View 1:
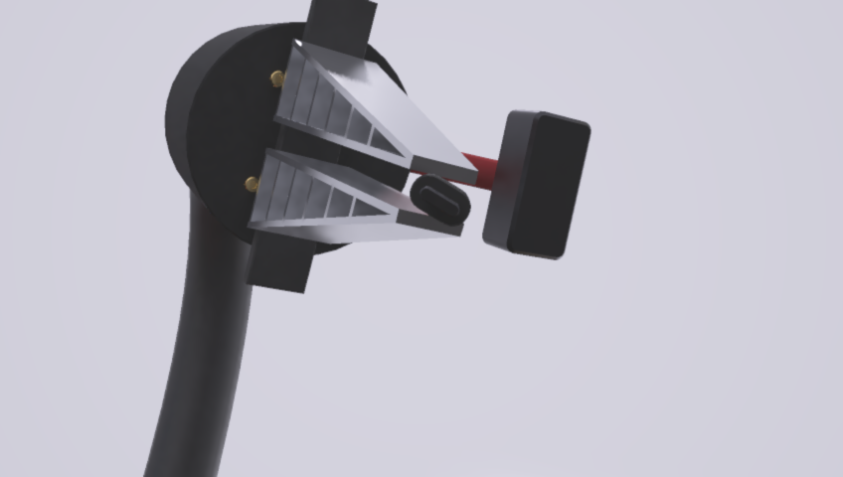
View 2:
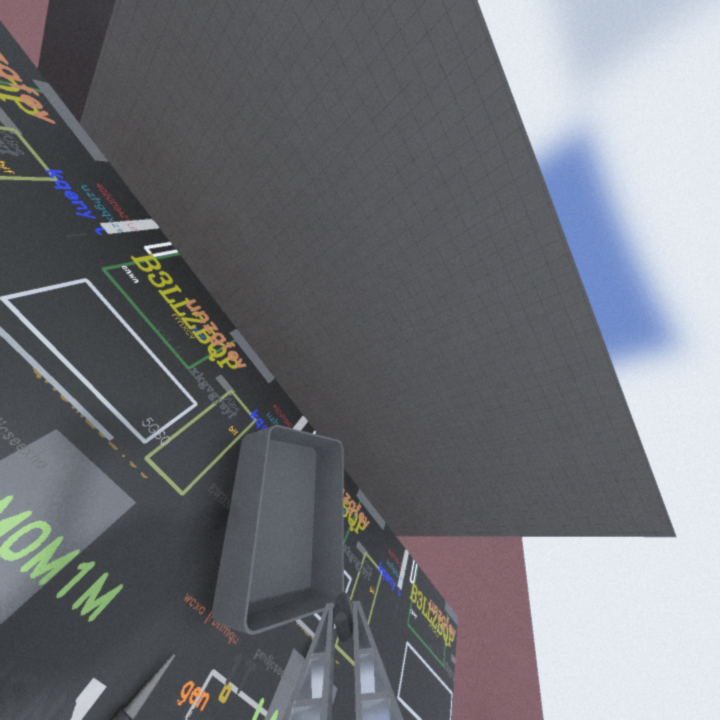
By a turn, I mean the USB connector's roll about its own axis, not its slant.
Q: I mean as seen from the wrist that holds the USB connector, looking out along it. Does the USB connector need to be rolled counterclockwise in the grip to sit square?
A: No

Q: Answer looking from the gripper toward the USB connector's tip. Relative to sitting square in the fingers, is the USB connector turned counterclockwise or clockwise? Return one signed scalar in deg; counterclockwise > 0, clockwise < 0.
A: 16

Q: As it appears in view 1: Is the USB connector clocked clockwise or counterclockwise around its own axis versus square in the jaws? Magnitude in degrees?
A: Clockwise, 16 deg
